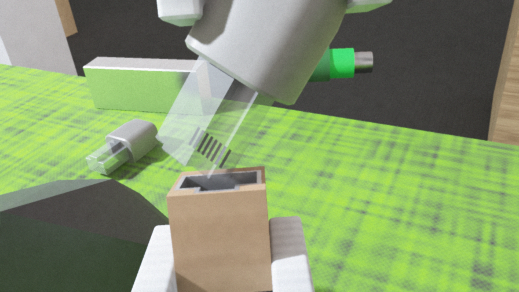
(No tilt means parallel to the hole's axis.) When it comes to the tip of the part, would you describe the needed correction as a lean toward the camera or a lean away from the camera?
Toward

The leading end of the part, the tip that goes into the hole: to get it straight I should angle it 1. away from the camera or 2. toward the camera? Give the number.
2

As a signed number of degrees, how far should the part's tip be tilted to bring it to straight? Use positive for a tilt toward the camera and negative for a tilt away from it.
+6°

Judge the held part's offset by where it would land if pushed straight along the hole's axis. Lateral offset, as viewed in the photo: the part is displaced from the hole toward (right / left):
Left

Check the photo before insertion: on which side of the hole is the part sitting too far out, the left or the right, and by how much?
The left, 4 mm

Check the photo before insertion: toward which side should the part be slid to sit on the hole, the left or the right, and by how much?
The right, 4 mm

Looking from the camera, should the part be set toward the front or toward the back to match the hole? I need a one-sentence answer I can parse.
It should be set toward the front.

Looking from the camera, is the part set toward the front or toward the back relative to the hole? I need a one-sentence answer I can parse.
It is set toward the back.

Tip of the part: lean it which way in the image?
Right

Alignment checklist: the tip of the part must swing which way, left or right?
right
